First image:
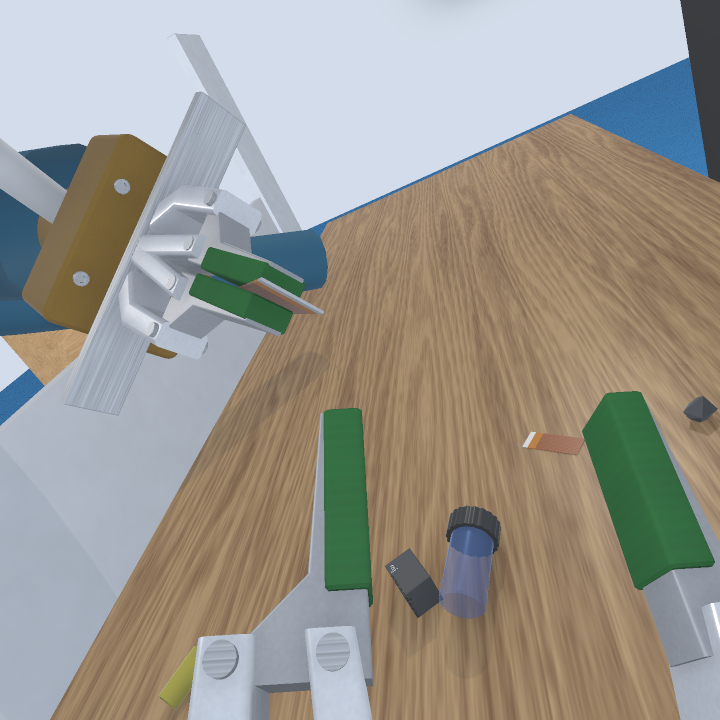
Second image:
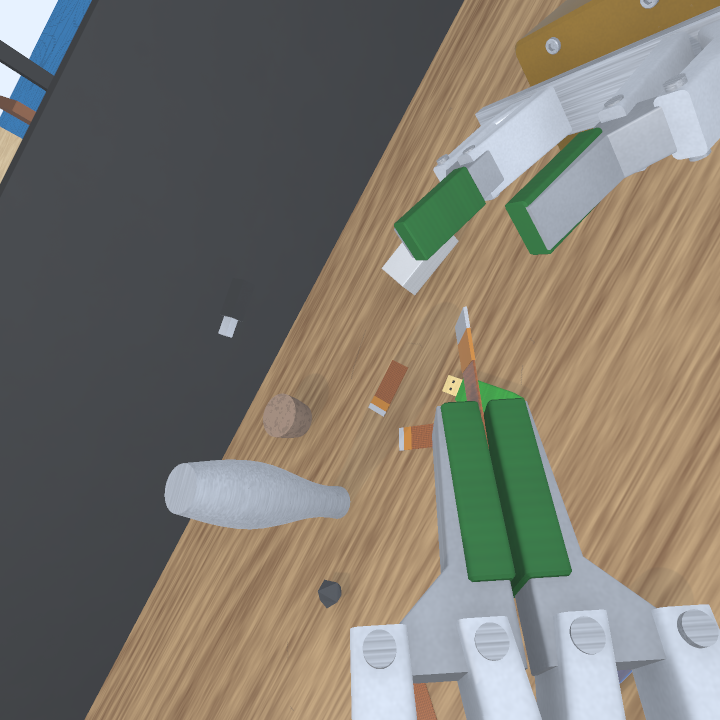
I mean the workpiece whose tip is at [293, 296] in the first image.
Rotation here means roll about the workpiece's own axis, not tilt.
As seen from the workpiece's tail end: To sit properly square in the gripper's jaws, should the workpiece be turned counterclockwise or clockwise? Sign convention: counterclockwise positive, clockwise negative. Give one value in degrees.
-4.1
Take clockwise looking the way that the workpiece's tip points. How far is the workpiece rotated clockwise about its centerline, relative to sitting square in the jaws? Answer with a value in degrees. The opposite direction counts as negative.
-4.1
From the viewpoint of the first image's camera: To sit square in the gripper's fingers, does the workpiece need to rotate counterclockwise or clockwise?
counterclockwise
